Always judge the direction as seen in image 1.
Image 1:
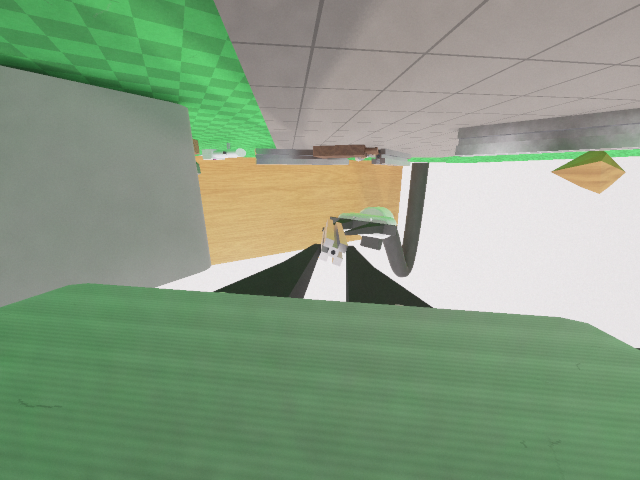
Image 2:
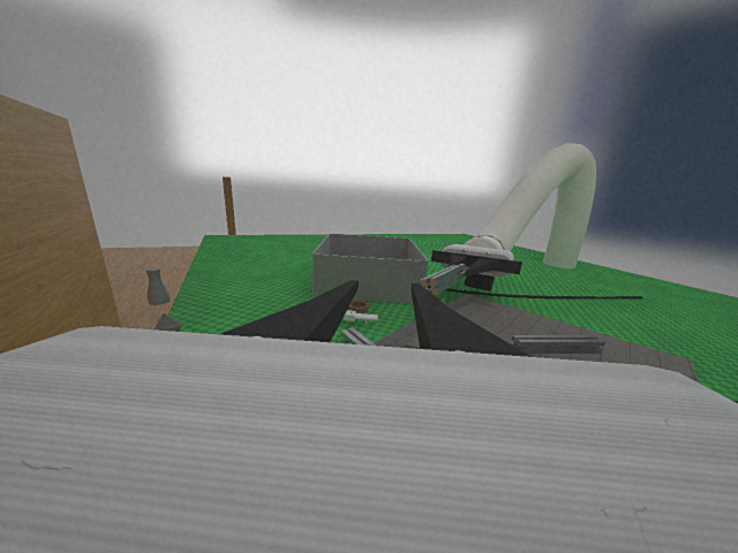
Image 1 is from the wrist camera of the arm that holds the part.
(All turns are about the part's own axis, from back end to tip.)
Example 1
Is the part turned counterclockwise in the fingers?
No
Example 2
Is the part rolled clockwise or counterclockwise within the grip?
Clockwise
